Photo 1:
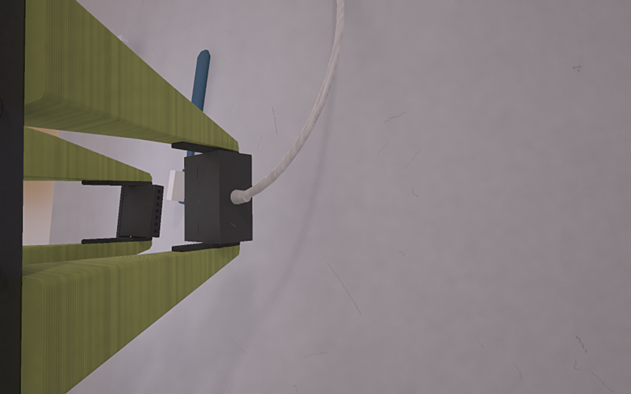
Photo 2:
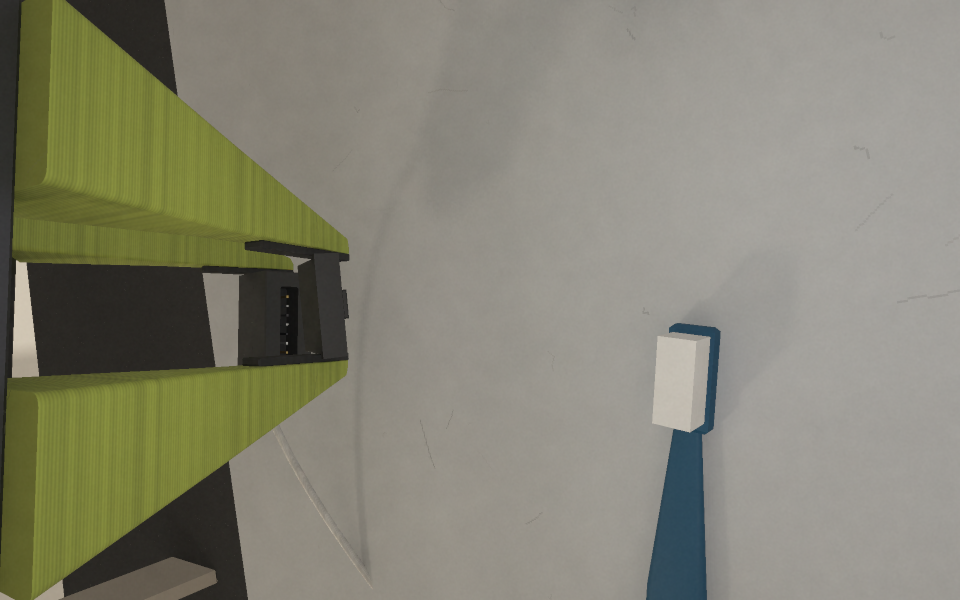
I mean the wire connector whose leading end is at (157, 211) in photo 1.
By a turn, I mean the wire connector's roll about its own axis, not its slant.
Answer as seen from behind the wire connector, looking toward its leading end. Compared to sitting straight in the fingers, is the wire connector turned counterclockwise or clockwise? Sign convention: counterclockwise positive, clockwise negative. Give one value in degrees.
6
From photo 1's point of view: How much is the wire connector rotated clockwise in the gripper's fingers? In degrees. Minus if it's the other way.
6
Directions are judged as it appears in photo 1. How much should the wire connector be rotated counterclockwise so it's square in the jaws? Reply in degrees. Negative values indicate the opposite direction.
6
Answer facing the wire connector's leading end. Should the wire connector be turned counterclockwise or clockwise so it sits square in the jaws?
counterclockwise
